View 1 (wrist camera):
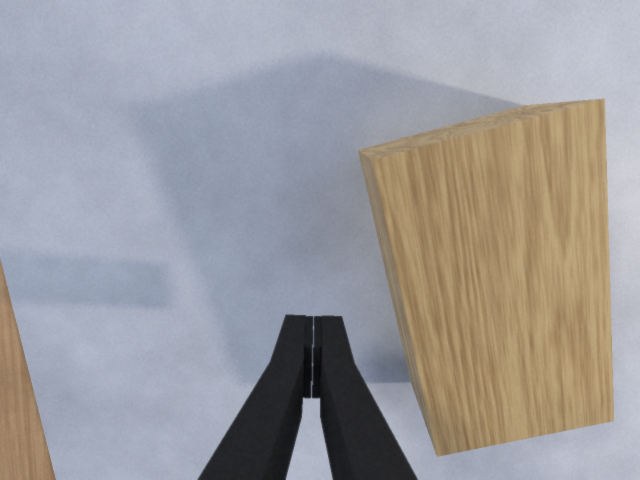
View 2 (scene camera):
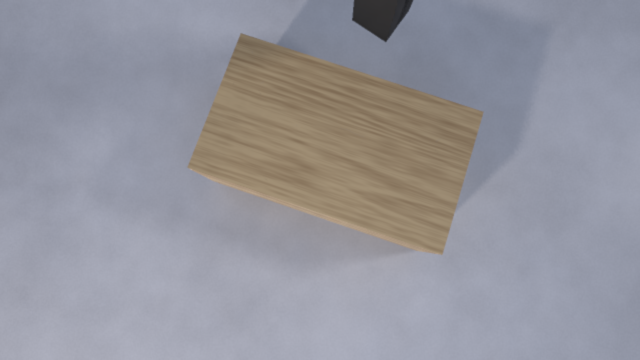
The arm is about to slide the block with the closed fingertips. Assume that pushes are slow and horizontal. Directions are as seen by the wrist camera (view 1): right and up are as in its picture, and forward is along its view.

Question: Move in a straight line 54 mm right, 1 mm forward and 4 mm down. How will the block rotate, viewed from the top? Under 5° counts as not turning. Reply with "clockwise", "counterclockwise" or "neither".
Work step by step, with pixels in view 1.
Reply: The push goes from [313, 339] to [467, 349].
In view 1, it goes mostly right.
The center of mass is at [480, 280]. Projected to the push's height, it's at [498, 296].
The push's line passes below the center of mass.
Pushing right, below the center of mass, turns it counterclockwise.
Answer: counterclockwise
